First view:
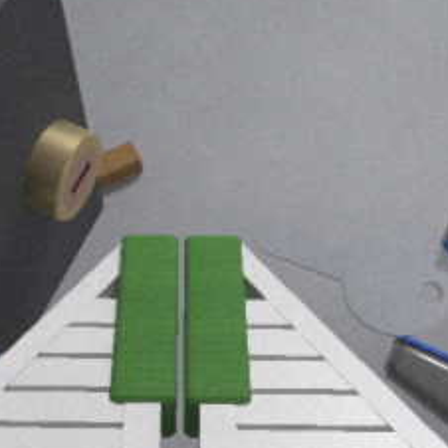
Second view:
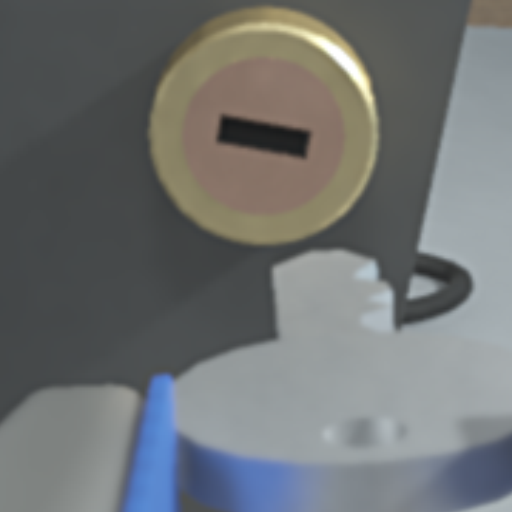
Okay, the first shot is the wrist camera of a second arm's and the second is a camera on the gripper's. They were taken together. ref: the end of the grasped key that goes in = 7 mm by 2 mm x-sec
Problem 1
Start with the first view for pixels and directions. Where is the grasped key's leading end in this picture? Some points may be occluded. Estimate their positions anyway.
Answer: (251, 227)
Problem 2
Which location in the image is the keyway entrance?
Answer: (80, 178)
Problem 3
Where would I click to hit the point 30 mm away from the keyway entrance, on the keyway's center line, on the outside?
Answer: (221, 237)
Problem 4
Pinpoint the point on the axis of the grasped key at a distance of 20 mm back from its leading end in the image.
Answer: (354, 265)
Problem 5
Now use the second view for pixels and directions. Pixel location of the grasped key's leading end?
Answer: (326, 266)
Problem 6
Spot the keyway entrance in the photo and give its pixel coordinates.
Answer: (263, 136)
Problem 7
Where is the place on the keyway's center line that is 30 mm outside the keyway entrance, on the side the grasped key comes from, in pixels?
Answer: (262, 244)
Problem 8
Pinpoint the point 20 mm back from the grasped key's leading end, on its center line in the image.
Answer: (347, 367)
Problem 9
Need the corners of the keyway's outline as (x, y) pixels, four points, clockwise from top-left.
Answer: (220, 113), (312, 130), (306, 159), (215, 142)
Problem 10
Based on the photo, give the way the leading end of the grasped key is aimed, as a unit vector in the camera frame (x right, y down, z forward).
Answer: [-0.05, -0.21, 0.98]
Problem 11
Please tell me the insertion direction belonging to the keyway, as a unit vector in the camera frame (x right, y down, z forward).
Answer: [-0.02, -0.23, 0.97]
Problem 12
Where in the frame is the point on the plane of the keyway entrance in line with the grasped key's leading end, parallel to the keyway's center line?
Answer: (315, 138)
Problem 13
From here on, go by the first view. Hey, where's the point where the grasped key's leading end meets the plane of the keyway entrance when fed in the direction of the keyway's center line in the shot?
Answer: (90, 160)
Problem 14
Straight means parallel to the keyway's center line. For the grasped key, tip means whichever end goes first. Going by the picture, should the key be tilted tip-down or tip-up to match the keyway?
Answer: tip-up
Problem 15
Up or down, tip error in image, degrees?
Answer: Down 2.1°
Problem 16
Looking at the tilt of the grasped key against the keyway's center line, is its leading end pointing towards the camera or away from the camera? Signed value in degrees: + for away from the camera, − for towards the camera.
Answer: 0.9
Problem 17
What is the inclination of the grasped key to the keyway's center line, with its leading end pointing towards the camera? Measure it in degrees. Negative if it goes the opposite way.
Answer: -0.9
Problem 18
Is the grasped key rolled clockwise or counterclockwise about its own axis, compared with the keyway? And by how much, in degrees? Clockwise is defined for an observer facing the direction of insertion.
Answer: 13.8° counterclockwise
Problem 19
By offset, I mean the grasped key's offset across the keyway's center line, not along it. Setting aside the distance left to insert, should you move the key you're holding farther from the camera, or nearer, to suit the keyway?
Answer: Nearer
